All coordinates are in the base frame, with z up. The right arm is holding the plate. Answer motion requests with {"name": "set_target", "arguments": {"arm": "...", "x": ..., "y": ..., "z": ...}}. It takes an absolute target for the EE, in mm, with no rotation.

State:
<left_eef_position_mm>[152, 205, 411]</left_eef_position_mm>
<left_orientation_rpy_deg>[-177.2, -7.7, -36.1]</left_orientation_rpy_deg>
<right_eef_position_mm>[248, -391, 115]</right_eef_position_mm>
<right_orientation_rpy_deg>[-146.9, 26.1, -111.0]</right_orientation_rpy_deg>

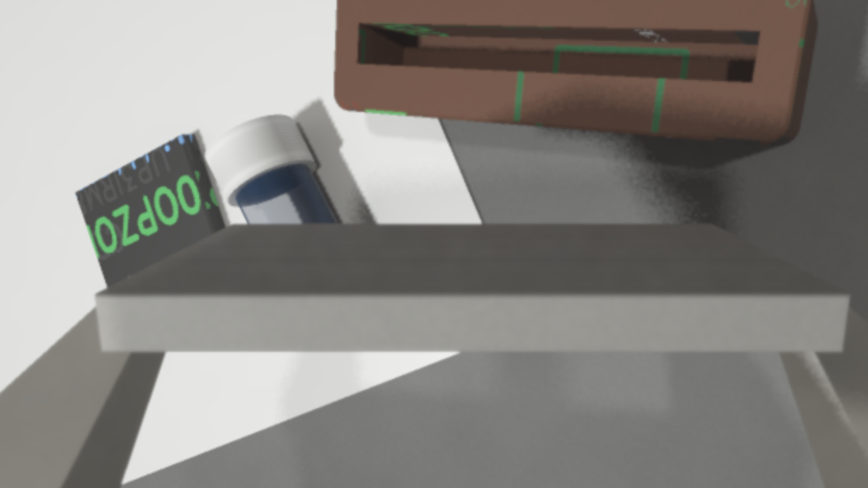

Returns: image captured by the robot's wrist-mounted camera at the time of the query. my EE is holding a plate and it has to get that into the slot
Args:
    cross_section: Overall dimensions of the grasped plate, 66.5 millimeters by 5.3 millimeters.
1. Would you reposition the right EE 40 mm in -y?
{"name": "set_target", "arguments": {"arm": "right", "x": 248, "y": -431, "z": 115}}
